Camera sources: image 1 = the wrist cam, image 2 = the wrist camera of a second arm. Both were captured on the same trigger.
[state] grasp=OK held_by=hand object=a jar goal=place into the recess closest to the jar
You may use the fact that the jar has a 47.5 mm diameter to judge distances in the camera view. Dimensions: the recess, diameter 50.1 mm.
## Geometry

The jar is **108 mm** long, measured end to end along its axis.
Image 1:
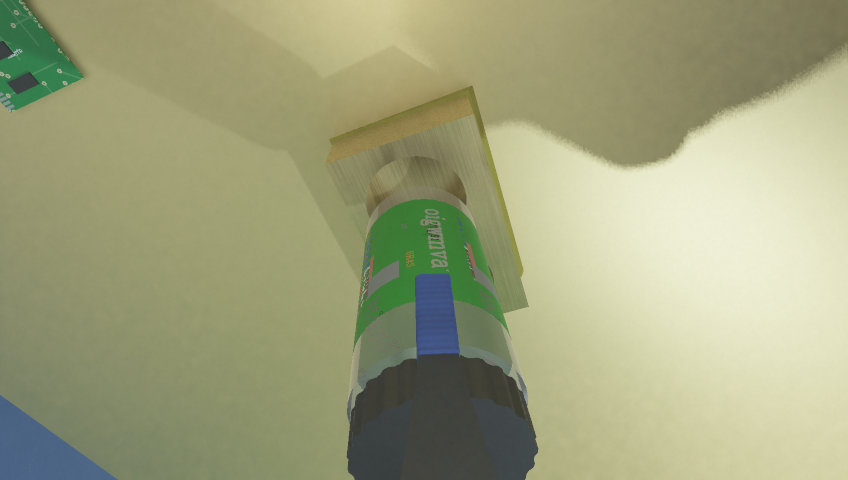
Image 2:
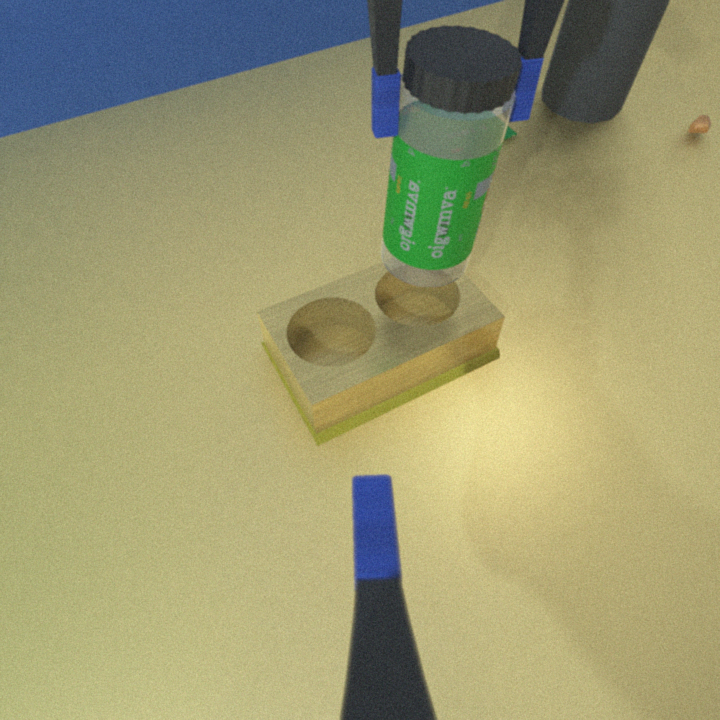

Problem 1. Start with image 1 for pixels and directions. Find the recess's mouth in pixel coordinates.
(416, 203)
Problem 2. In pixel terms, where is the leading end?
(420, 234)
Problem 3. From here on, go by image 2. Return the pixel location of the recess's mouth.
(417, 293)
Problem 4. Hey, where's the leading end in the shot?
(424, 257)
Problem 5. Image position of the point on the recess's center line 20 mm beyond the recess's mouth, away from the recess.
(419, 269)
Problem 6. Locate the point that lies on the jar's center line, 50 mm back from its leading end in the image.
(439, 179)
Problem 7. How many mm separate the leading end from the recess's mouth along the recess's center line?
29.9 mm
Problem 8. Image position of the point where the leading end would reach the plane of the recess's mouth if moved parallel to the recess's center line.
(419, 295)
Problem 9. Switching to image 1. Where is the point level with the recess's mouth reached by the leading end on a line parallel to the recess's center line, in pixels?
(419, 201)
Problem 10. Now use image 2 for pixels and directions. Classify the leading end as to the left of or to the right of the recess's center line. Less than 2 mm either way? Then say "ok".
ok
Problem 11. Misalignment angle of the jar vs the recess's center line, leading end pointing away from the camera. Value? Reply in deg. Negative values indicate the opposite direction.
0
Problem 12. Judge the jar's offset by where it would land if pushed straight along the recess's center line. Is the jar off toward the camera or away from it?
toward
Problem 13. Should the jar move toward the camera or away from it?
away
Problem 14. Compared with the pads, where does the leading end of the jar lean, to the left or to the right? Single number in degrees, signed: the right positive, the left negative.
-3
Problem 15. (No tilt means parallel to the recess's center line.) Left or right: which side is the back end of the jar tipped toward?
Right
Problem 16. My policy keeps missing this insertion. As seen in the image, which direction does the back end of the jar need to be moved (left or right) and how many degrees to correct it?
Left, 4 degrees
